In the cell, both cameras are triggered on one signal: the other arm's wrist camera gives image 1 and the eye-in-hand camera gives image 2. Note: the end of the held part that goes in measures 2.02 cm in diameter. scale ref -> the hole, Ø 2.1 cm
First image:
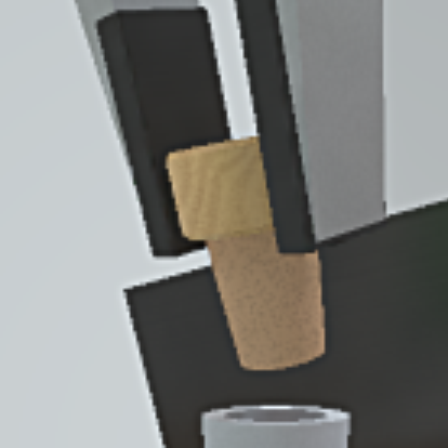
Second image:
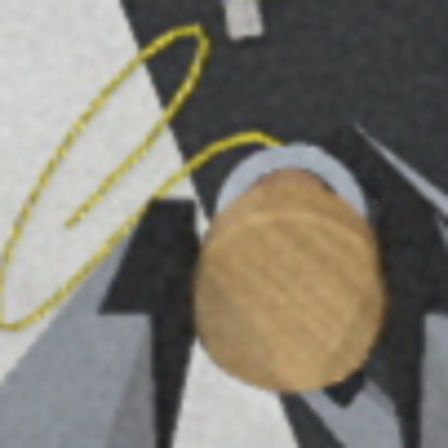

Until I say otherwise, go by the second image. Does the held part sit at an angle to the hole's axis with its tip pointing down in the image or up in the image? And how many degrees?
up, 17°
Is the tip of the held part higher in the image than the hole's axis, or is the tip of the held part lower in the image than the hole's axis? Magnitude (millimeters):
higher, 1.8 mm
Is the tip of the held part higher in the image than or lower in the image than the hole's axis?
higher
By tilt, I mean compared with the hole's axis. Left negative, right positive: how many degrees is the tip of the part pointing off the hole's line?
-3°
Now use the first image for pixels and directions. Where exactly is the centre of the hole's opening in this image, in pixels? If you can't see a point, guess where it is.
(275, 414)
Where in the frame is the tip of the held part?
(282, 355)
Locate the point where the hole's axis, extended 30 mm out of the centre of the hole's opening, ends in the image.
(275, 260)
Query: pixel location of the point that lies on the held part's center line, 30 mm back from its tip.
(254, 197)
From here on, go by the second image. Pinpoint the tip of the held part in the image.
(288, 214)
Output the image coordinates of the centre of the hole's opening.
(290, 221)
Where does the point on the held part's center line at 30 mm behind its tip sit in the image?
(288, 279)
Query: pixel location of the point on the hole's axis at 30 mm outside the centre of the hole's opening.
(282, 229)
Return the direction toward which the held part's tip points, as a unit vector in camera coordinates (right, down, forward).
[0.00, -0.27, 0.96]
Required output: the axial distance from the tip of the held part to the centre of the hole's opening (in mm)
11.8 mm
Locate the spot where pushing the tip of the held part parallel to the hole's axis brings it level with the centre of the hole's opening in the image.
(291, 211)
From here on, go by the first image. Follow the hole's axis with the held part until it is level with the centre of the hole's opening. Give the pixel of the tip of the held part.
(282, 414)
